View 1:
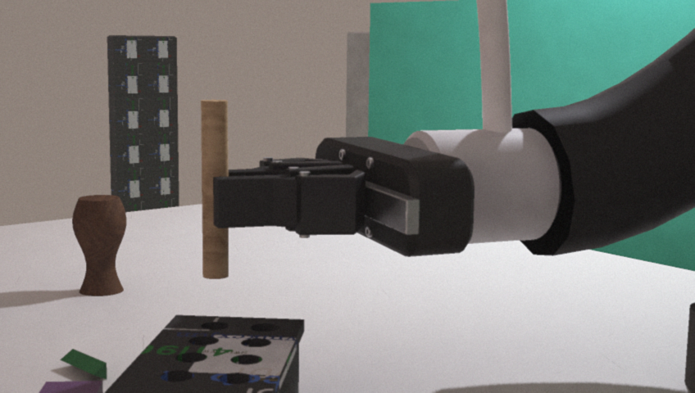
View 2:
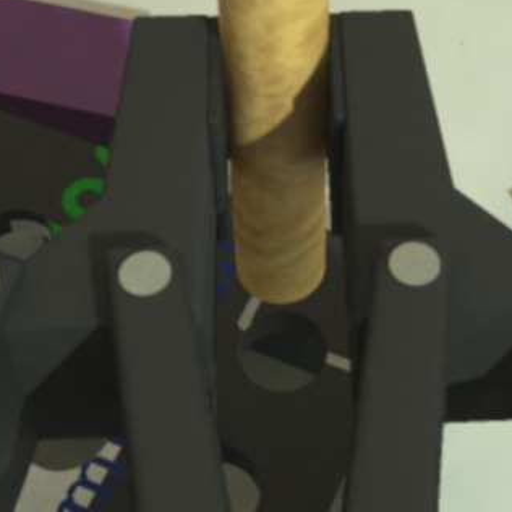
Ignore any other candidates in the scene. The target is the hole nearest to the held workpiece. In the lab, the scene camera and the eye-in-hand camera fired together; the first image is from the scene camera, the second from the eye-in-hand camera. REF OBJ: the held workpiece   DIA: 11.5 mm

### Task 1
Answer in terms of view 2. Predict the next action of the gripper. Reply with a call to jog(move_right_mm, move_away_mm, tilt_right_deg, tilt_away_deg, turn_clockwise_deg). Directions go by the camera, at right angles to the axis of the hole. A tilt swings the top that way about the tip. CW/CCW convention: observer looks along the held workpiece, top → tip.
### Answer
jog(0.0, 0.5, 0, 0, 0)
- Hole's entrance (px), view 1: (215, 325)
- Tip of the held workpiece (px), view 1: (215, 276)
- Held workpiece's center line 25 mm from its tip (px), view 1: (215, 220)
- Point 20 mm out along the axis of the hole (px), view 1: (214, 282)
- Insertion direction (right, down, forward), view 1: [-0.01, 0.99, 0.16]
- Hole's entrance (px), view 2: (283, 350)
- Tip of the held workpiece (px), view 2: (280, 265)
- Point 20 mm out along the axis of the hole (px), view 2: (281, 273)
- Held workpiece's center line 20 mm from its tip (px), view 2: (278, 172)
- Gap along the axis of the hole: 23 mm
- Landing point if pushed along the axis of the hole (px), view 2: (283, 353)
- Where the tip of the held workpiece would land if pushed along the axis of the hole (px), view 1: (216, 325)
